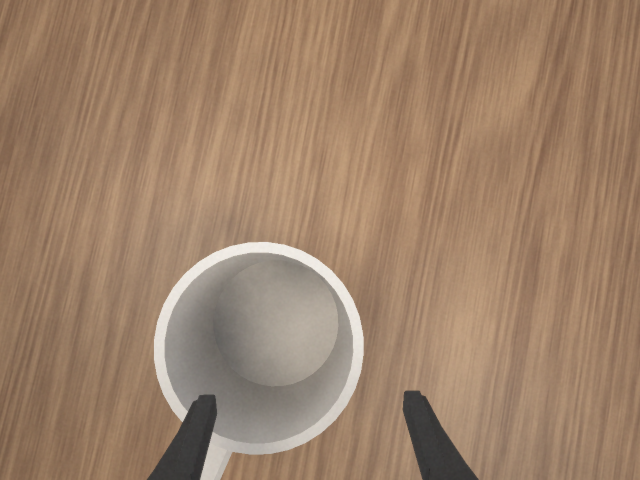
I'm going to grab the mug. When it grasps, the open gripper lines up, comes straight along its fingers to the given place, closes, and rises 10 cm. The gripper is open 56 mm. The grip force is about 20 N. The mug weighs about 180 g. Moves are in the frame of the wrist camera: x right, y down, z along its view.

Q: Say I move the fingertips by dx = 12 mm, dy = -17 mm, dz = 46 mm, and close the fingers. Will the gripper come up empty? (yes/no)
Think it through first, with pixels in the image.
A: Open fingertips: (273, 320) and (412, 317)
Their height above the table: 52 mm
Way in: clear.
The fingers overlap it by 33 mm from their tips.
Width at the pads: 5 mm
Once gripped, the pads press on it about 10° from head-on.
Weight: about 180 g
Center of mass: (265, 343)
The pads can hold that.
Answer: no

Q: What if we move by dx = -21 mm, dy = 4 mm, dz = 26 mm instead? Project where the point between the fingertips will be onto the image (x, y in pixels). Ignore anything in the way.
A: (251, 387)

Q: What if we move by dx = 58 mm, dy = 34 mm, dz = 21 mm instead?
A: (478, 478)
